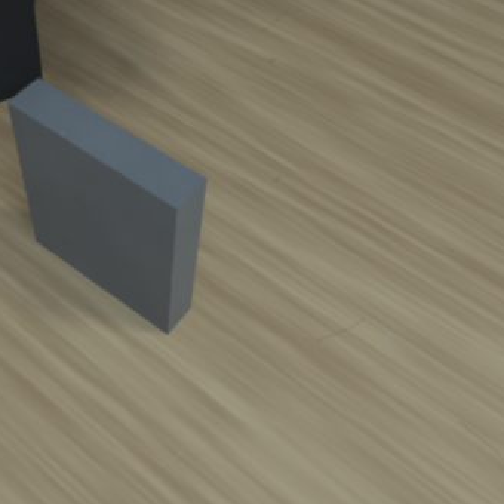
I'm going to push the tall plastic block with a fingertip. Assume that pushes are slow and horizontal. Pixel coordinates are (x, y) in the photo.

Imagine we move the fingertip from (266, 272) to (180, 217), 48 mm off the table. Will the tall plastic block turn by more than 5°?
No.
